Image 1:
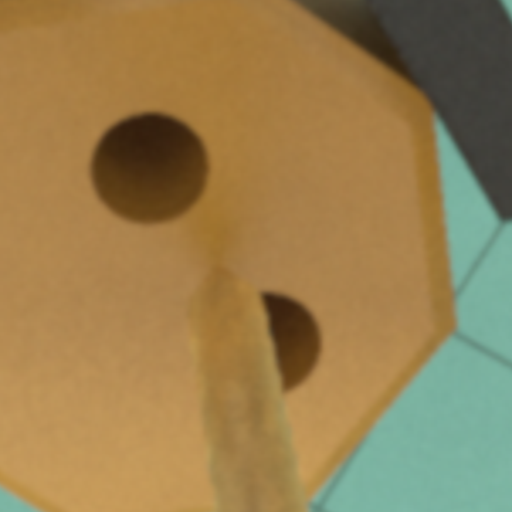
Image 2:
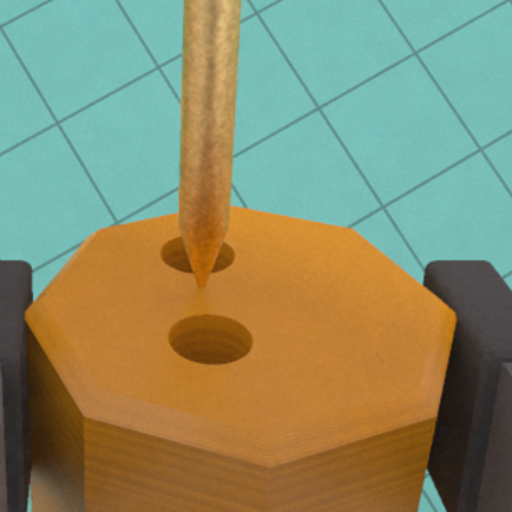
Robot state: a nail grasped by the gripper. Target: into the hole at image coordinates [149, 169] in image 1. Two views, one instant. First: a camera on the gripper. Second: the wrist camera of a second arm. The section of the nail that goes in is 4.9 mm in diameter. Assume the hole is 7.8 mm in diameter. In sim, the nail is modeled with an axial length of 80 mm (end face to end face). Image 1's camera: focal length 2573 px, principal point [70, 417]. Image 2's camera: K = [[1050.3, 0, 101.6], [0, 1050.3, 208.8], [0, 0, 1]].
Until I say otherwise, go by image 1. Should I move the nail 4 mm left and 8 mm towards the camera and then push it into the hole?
Yes. It's already straight, so go ahead.
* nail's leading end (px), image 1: [217, 270]
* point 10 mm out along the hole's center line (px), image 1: [156, 225]
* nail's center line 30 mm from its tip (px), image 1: [252, 461]
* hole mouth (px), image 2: [210, 338]
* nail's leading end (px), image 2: [201, 286]
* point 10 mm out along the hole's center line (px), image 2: [216, 245]
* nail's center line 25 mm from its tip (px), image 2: [210, 50]
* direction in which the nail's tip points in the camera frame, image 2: [0.02, 0.86, 0.51]
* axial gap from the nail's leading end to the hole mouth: 0 mm
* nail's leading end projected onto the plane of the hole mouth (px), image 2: [201, 287]
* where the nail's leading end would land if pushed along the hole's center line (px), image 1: [217, 269]
